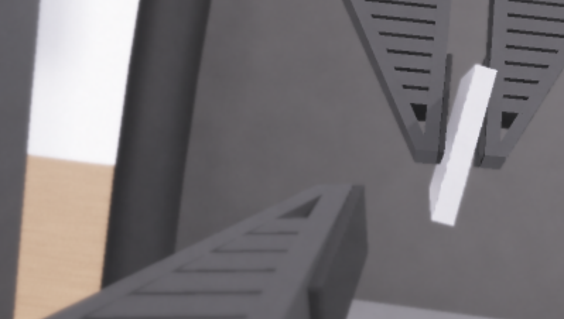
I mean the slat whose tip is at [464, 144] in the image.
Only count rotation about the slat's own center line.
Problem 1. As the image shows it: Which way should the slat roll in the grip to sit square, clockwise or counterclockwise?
Counterclockwise
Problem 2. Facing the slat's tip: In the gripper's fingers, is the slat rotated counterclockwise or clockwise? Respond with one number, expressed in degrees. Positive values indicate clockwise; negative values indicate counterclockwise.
11
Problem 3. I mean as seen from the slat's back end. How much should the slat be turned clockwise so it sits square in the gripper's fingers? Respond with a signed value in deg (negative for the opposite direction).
11
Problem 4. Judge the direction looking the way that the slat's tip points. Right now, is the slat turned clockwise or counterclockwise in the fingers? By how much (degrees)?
11° counterclockwise
